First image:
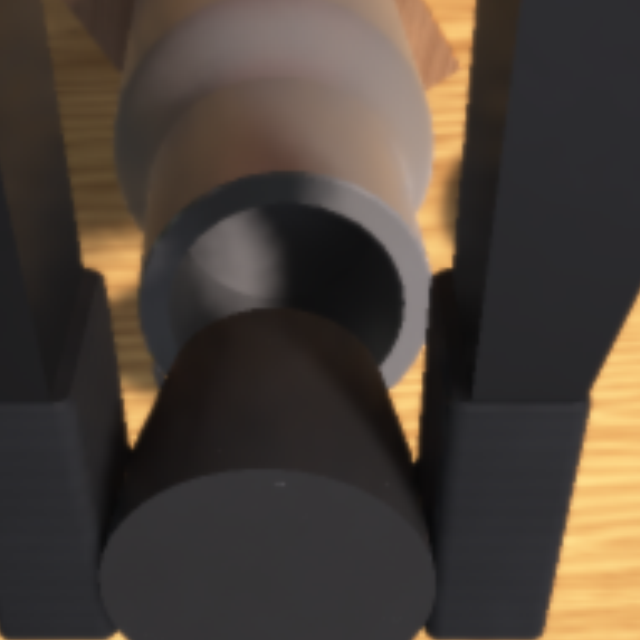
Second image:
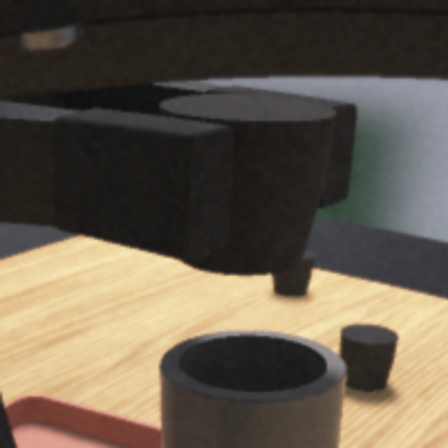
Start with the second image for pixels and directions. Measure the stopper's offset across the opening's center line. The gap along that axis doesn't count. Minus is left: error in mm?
-3.0 mm
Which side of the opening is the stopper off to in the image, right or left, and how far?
Left, 3.0 mm
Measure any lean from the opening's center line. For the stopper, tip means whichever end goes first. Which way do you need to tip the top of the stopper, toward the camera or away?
away
